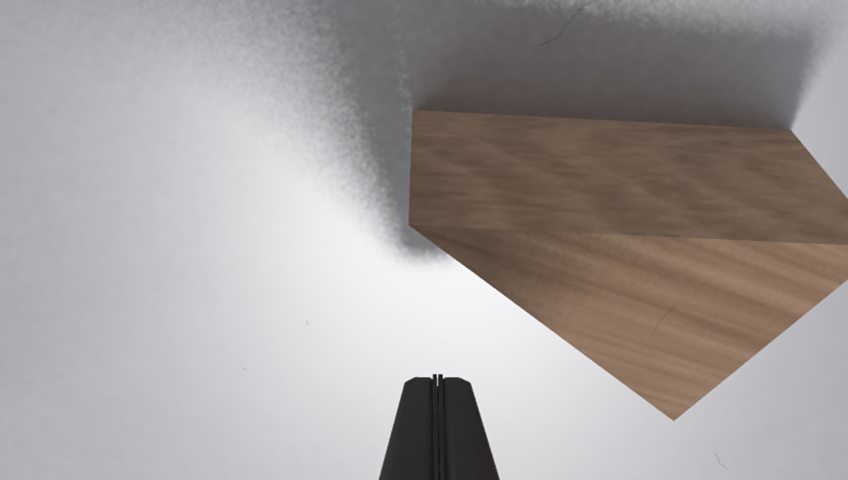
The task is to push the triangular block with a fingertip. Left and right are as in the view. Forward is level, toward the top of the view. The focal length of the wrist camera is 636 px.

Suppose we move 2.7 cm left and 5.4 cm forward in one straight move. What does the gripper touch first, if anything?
Nothing
